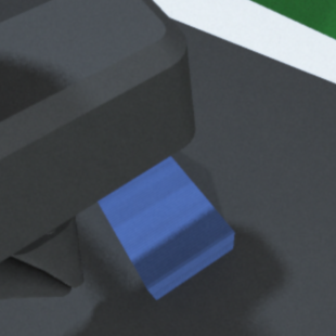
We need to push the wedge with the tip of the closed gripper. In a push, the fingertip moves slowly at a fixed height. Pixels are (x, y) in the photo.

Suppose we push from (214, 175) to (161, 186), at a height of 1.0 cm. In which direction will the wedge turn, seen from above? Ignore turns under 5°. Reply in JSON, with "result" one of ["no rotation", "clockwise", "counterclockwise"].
{"result": "counterclockwise"}
